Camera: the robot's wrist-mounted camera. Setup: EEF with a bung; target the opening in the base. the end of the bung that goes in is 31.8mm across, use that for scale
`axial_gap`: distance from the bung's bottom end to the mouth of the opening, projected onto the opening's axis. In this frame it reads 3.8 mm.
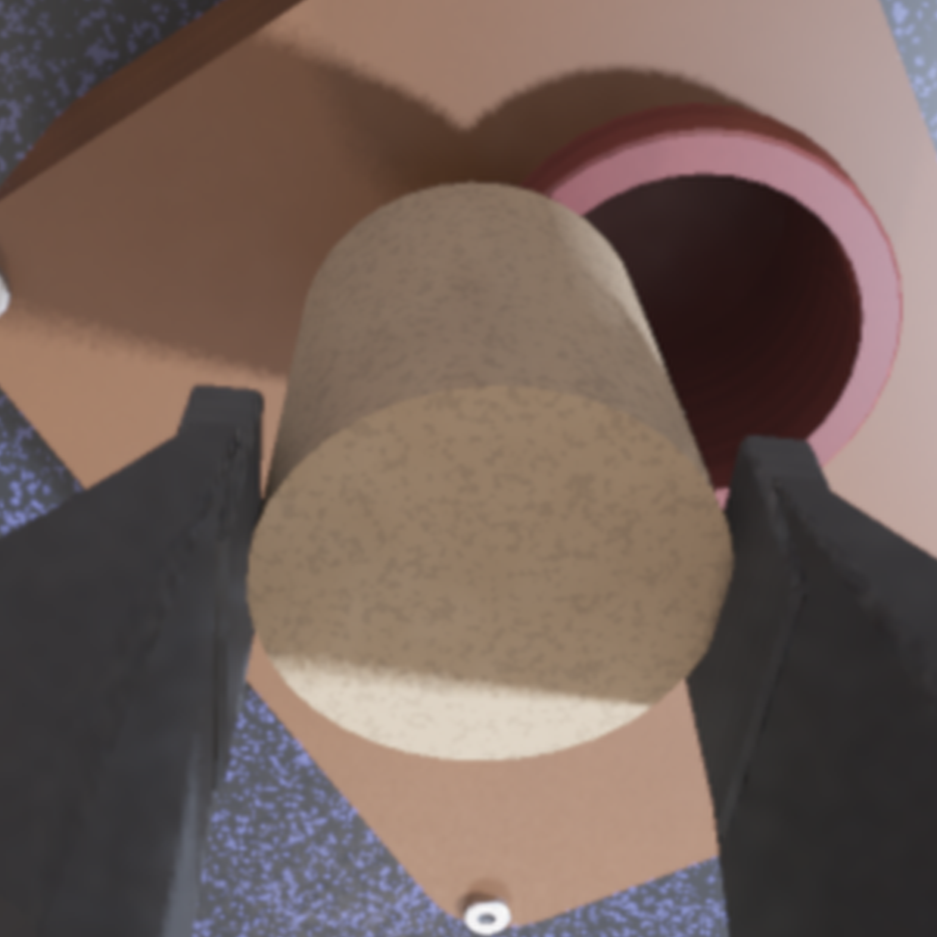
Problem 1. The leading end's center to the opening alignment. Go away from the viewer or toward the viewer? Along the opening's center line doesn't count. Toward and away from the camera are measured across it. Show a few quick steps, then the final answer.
Leading end at (468, 344), opening at (683, 347)
Gap along the axis ≈ 3.8 mm
Pushed straight in, it lands at (468, 326)
Its miss has a component of 62.6 px toward the viewer
Scale that way ≈ 10.07 px/mm
Offset = 62.6 / 10.07 = 6.2 mm
So: away

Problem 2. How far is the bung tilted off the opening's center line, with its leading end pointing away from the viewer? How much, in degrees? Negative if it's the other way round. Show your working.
If it were straight, the bung would be seen about 25° from end-on
It's seen about 30° from end-on
Its back end leans 30 - 25 = 5° away from the viewer, so its leading end points toward the viewer
So: -5
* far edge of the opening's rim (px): (701, 494)
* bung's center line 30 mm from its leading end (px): (485, 554)
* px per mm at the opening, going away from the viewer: 9.9
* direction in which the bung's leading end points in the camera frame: [0.00, -0.65, 0.76]
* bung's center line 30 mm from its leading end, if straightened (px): (472, 524)
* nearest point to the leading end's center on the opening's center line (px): (689, 365)
